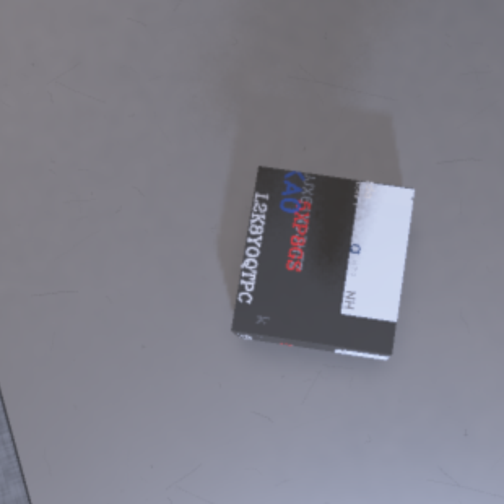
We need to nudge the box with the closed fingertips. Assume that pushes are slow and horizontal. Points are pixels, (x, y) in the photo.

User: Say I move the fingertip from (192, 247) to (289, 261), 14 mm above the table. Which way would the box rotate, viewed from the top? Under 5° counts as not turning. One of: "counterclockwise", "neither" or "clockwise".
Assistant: neither
